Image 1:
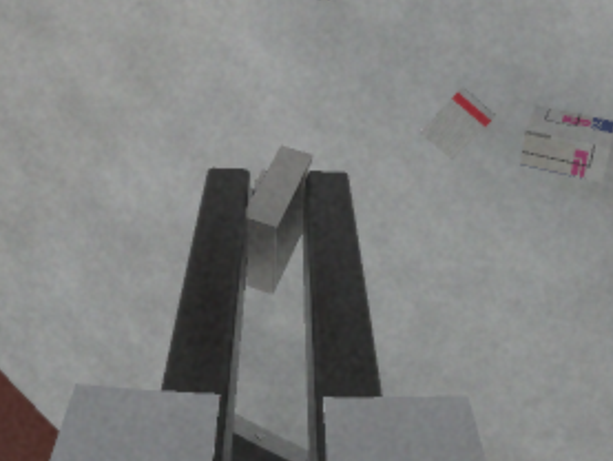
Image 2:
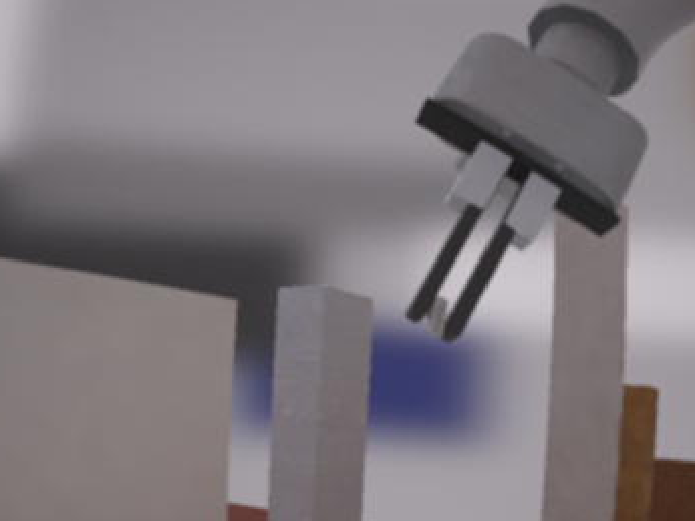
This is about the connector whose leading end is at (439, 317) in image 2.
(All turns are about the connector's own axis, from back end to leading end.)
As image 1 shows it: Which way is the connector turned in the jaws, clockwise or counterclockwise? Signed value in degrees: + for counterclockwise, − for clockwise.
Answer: -20
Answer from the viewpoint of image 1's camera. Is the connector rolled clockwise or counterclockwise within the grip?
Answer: Clockwise
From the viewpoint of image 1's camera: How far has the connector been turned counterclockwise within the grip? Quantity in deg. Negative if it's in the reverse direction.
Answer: -20
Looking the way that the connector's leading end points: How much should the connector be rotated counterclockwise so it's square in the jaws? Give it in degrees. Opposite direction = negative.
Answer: 20
